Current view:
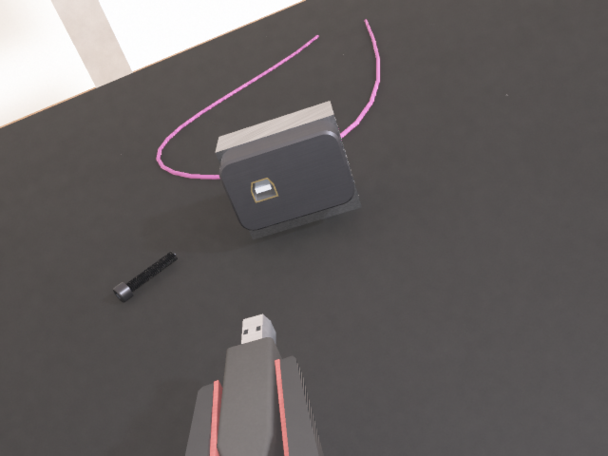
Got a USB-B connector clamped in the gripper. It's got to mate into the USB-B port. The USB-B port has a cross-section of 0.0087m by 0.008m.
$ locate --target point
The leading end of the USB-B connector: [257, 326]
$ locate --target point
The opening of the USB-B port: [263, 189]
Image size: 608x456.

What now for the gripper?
It's lined up and straight, so slide it straight in.
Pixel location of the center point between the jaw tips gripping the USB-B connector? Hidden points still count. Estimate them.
[250, 377]
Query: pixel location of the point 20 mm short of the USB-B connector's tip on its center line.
[255, 380]
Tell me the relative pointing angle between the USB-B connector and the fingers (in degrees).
8
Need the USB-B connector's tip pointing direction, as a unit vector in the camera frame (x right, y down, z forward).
[-0.04, -0.50, 0.86]
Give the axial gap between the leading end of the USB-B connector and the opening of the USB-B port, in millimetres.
83
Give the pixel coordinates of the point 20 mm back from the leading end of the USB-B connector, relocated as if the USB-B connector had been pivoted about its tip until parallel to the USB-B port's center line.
[255, 380]
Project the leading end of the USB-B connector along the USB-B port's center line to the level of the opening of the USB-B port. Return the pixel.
[263, 189]
